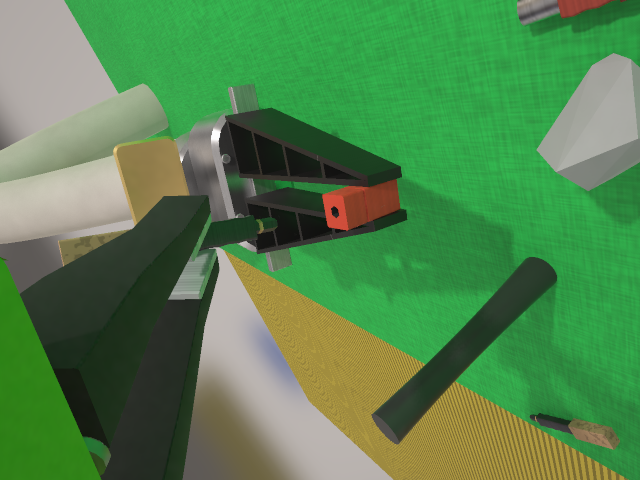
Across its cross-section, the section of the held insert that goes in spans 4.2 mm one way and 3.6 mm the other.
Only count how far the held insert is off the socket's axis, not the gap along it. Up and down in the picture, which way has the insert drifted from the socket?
Up
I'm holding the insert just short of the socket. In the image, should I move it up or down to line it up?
down
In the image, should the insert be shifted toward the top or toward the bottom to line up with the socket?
Toward the bottom
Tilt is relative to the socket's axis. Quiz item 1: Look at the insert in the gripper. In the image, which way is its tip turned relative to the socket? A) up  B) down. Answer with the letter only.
B
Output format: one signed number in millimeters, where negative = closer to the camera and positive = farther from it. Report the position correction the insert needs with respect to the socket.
3.0
